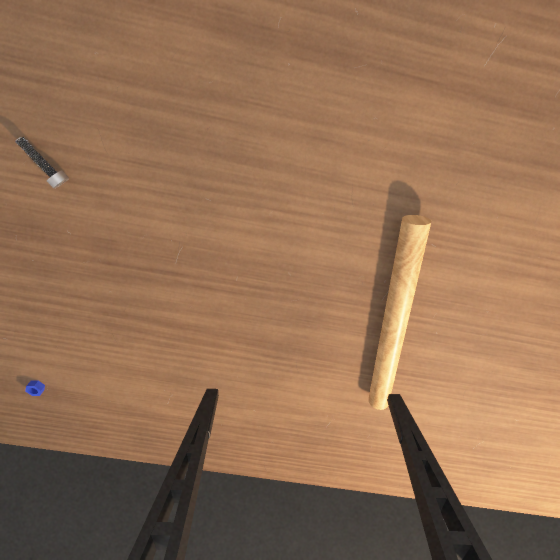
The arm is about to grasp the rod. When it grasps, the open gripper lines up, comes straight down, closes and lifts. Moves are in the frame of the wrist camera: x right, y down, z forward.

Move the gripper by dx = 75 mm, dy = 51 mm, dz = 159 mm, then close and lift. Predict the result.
It's held firmly, and lifts cleanly.

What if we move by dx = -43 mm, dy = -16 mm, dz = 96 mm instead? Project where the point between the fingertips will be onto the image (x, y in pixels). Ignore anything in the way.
[232, 327]

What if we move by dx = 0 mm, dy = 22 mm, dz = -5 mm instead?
[303, 453]
